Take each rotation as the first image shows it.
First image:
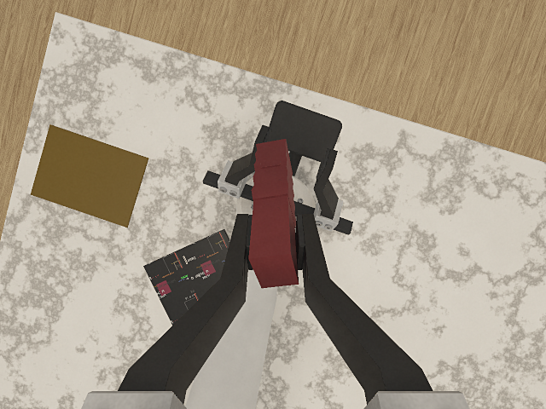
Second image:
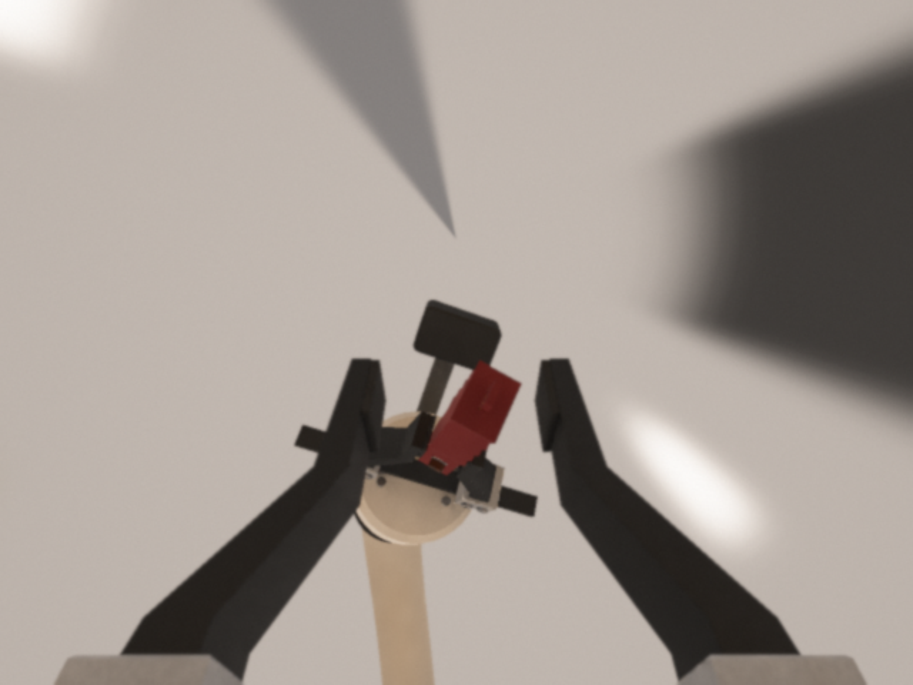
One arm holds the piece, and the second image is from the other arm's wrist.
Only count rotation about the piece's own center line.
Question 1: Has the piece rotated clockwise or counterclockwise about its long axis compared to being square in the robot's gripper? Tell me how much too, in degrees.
Counterclockwise, 11°
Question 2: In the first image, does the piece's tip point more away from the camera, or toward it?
Away
